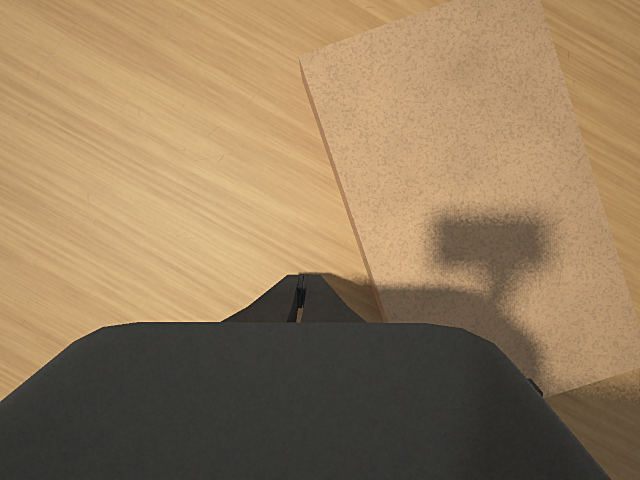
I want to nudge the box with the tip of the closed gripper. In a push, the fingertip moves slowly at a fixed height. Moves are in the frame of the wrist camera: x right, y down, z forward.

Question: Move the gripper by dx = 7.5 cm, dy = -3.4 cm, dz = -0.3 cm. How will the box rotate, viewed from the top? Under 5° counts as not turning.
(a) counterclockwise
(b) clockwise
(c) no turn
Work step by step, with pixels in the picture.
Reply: The push goes from [304, 283] to [456, 215].
In the picture, it goes mostly right.
The center of mass is at [465, 213].
The push's line passes through the center of mass.
Pushing right, through the center of mass, slides it with almost no turn.
Answer: c

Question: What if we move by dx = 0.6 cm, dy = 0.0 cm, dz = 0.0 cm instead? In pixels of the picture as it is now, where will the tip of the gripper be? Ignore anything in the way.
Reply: [317, 283]

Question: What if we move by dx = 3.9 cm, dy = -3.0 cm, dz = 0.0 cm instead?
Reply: [381, 224]
